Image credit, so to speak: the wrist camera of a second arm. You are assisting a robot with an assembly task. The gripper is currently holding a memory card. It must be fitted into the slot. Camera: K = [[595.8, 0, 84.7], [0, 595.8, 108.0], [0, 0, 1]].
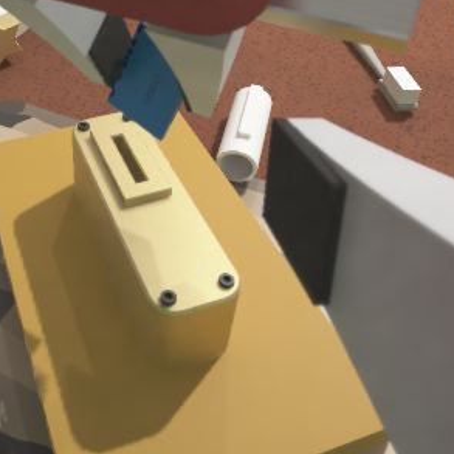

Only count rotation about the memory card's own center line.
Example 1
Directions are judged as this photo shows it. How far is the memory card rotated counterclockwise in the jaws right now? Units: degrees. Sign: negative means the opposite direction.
-9

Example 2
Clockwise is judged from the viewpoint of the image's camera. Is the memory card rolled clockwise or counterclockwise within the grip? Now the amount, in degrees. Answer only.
clockwise, 9°

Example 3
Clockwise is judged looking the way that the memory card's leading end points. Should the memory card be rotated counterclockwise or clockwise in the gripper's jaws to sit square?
counterclockwise
